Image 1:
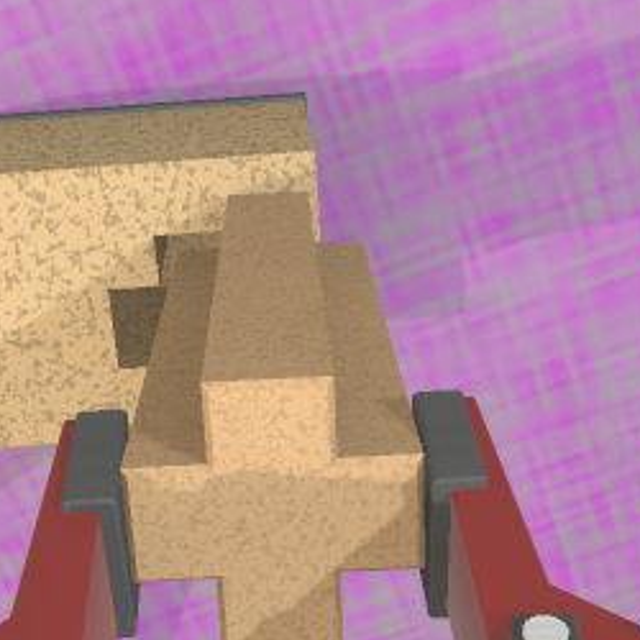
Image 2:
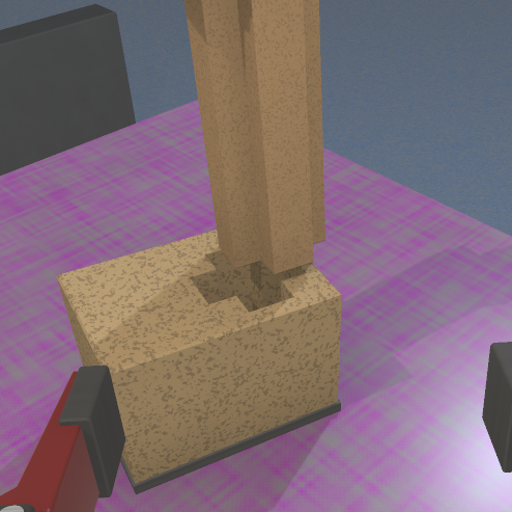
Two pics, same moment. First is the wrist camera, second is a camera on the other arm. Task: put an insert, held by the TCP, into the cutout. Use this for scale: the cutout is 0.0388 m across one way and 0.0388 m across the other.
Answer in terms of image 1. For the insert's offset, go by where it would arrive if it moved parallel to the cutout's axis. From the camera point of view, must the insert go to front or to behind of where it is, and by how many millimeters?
To behind, 10 mm
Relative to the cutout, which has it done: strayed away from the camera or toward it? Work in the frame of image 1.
toward
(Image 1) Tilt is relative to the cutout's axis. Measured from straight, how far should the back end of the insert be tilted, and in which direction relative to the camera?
3°, away from the camera
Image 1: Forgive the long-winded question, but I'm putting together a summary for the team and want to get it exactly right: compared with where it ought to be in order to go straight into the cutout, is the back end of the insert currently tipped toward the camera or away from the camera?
Toward
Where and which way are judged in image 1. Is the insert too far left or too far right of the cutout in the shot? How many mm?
Right, 14 mm
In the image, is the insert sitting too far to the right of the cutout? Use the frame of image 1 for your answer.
Yes
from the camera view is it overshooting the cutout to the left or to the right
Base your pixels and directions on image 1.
to the right
